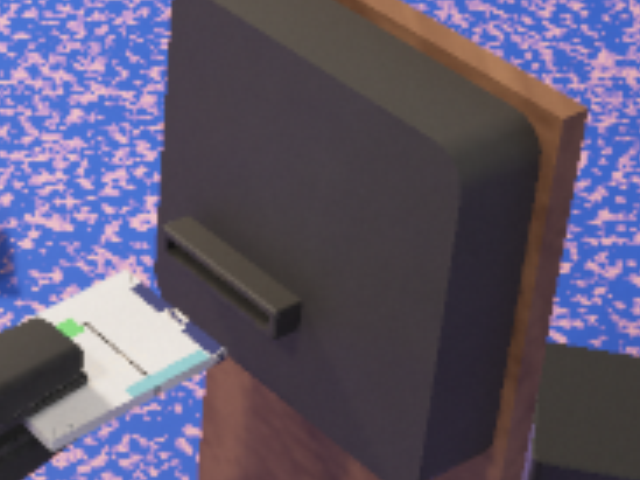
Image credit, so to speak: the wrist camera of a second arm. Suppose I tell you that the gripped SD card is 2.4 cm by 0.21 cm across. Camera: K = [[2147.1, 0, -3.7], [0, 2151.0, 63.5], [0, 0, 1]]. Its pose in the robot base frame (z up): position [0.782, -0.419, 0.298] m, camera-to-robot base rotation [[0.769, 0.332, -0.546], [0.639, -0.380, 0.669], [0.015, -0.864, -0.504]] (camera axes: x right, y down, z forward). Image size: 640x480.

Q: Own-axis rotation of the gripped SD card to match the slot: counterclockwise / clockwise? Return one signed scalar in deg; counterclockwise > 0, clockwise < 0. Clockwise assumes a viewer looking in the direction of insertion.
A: 0.0
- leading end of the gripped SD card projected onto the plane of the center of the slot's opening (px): (222, 293)
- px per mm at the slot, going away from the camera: 3.5
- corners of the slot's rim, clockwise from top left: (166, 236), (269, 315), (267, 330), (165, 251)
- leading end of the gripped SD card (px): (175, 313)

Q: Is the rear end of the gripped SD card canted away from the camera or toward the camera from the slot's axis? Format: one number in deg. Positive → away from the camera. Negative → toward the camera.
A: 3.6

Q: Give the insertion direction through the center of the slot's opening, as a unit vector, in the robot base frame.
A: [0.27, 0.96, 0.00]
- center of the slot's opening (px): (215, 282)

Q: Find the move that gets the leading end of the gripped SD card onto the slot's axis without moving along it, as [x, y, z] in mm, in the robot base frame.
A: [-1.7, 0.5, 1.0]

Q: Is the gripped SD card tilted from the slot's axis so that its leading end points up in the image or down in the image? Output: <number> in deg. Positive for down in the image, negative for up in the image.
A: -3.7
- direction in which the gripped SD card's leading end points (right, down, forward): [0.82, -0.35, 0.45]
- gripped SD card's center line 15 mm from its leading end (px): (96, 353)

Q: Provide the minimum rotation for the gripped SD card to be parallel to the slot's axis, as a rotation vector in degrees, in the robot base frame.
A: [-5, 1, 0]
